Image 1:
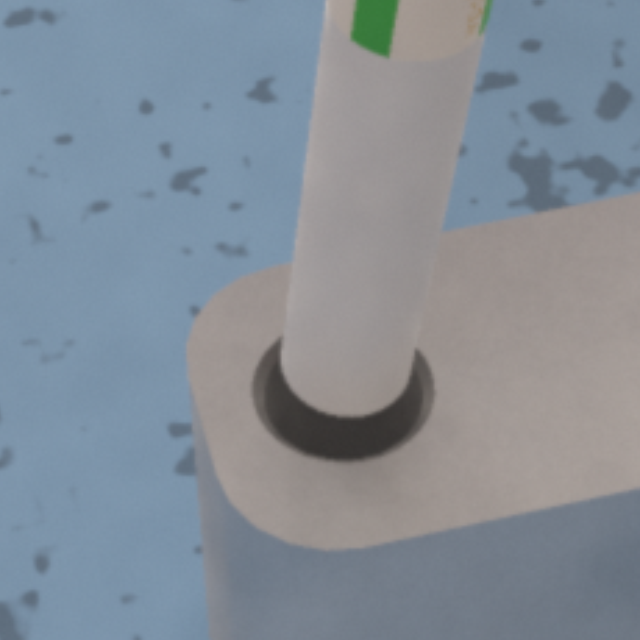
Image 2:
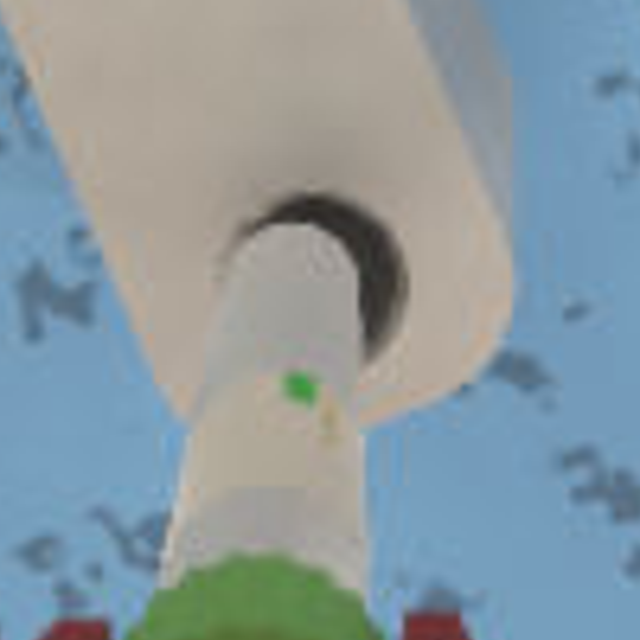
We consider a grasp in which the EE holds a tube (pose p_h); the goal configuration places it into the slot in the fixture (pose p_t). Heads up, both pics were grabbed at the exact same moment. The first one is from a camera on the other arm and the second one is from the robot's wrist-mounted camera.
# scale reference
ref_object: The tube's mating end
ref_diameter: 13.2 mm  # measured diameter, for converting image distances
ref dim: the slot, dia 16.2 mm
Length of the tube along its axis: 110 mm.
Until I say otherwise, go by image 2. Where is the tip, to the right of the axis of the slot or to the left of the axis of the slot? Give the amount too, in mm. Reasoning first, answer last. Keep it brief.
Tip at (290, 290), slot at (313, 286)
Gap along the axis ≈ 0.9 mm
Pushed straight in, it lands at (291, 287)
Its miss has a component of 21.0 px to the left
Scale that way ≈ 10.34 px/mm
Offset = 21.0 / 10.34 = 2.0 mm
Answer: left, 2.0 mm
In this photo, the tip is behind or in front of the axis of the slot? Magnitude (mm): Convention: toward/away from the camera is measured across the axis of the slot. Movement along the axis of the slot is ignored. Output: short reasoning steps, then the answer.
Image 2: tip at (290, 290), slot at (313, 286)
Image 1: tip at (344, 366), slot at (343, 388)
Let g be the gap along the axis, d the offset away from image 2's camera, and s the offset to the right in image 2
s ≈ -2.0 mm
In image 2 it looks 0.9 mm out along the axis: 0.33 g + 0.95 d + 0.01 s = 0.9
In image 1 it looks 2.2 mm out along the axis: 0.61 g + 0.3 d - 0.74 s = 2.2
Solving: g = 0.8 mm, d = 0.7 mm
Answer: behind, 0.7 mm
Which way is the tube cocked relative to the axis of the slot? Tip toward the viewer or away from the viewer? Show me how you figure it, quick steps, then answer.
Tip at (290, 290)
50 mm back along its center line: (276, 444)
If it were straight, that would be at (229, 511)
The difference has a component of 74.3 px toward the viewer
At about 13.14 px/mm, that's 74.3 / 13.14 = 5.7 mm
Its tail end leans asin(5.7 / 50) = 7° that way, so its tip points away from the viewer
Answer: away
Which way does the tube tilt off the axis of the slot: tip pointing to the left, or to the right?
left
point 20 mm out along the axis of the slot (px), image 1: (344, 259)
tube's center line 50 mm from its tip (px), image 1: (402, 35)
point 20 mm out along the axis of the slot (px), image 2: (294, 361)
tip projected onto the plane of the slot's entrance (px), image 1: (344, 371)
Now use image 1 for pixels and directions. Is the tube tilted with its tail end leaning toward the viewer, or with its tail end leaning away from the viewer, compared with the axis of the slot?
toward
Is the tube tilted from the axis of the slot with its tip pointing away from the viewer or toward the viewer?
away
